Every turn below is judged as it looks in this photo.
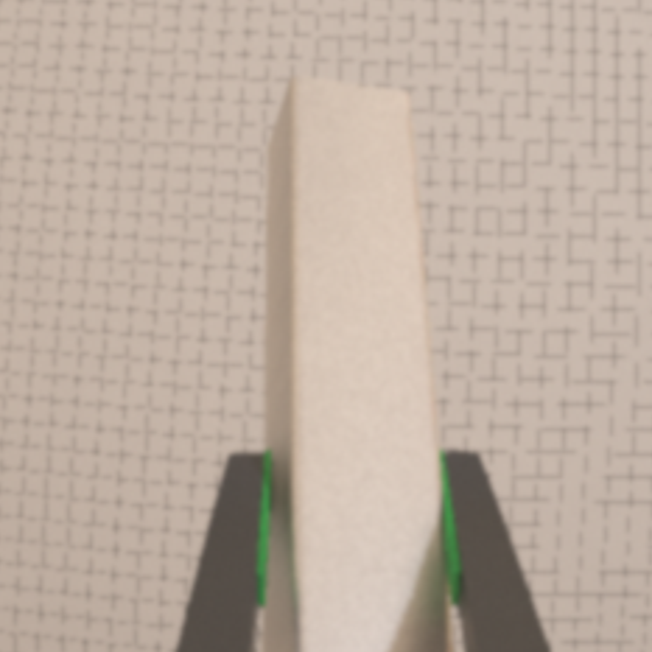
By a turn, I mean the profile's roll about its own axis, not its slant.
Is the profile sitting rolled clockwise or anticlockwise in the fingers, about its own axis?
clockwise
